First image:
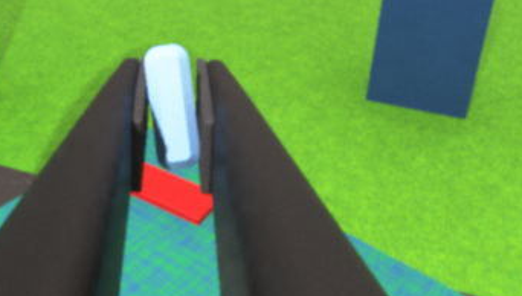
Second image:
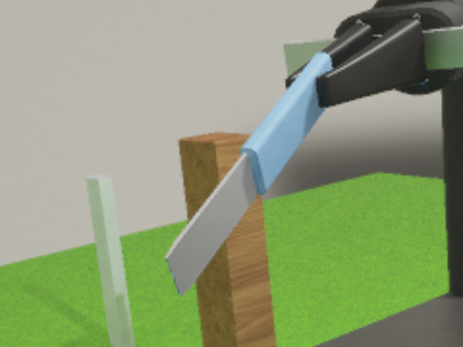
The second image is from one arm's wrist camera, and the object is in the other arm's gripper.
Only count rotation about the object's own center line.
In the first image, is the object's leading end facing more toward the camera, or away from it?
away
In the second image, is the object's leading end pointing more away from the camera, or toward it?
toward
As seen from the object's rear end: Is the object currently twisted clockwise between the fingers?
no
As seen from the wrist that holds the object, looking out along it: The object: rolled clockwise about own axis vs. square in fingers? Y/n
no
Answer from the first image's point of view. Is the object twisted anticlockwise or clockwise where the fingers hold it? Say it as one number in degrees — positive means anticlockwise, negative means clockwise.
+8.5
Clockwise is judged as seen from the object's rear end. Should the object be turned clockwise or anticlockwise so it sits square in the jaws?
clockwise
